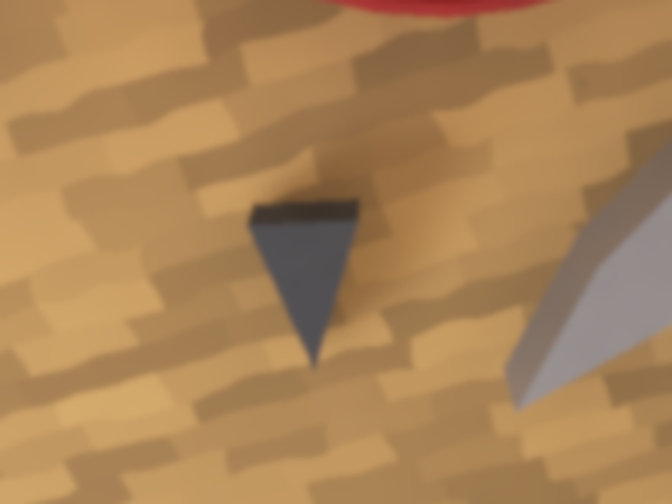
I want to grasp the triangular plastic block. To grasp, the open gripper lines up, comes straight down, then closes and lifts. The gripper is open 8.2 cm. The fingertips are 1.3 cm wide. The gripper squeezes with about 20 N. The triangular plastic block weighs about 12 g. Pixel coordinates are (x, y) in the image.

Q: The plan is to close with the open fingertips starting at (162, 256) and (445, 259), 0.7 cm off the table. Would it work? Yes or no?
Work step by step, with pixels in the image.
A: Way in: clear.
The fingers overlap it by 1.2 cm from their tips.
Width at the pads: 2.4 cm
Once gripped, the pads press on it about 20° from head-on.
Weight: about 12 g
Center of mass: (308, 262), 0.1 cm horizontally from the middle of where it's gripped
The pads can hold that.
Answer: Yes
